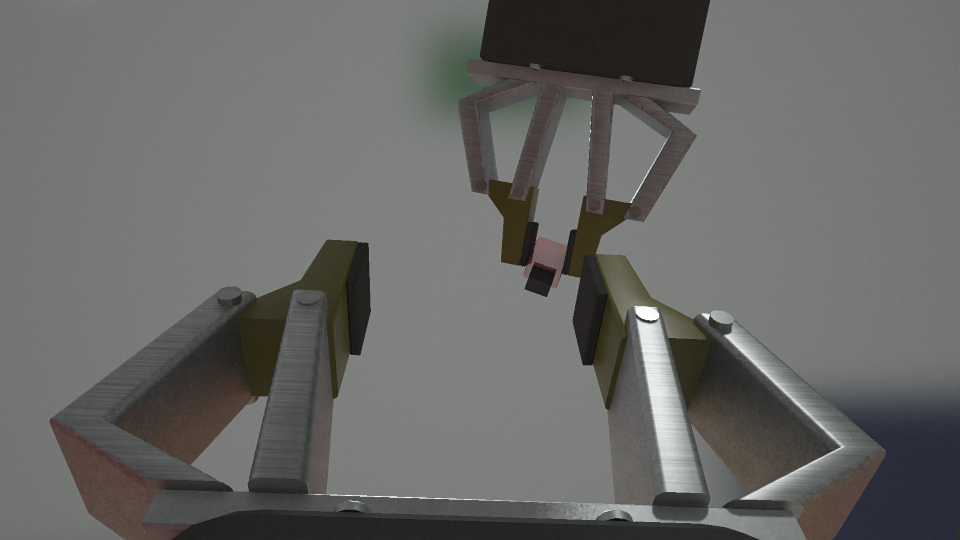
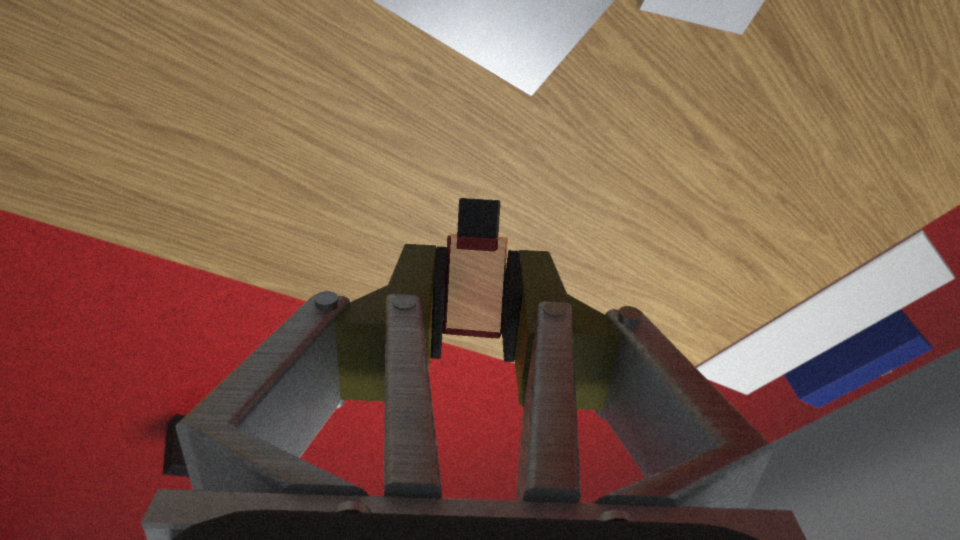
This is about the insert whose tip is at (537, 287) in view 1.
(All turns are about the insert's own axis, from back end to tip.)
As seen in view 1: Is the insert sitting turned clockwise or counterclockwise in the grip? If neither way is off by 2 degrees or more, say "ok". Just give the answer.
clockwise
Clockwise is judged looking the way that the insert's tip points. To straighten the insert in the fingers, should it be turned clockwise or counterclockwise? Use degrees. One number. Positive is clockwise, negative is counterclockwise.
10
